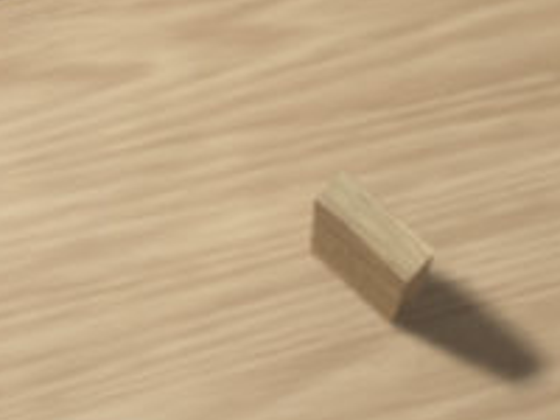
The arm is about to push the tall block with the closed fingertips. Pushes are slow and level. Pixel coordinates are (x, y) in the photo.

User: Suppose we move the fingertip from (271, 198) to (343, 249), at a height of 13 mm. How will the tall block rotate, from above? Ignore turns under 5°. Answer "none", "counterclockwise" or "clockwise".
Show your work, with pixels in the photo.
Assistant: In the photo, it goes mostly right.
The center of mass is at (368, 251). Projected to the push's height, it's at (364, 268).
The push's line passes through the center of mass.
Pushing right, through the center of mass, slides it with almost no turn.
Answer: none
